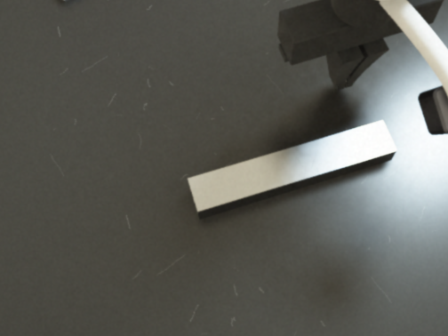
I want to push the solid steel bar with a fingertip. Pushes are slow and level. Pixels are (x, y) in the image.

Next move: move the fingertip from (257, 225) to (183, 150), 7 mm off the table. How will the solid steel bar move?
It slides, and turns clockwise by about 30° (seen from above).
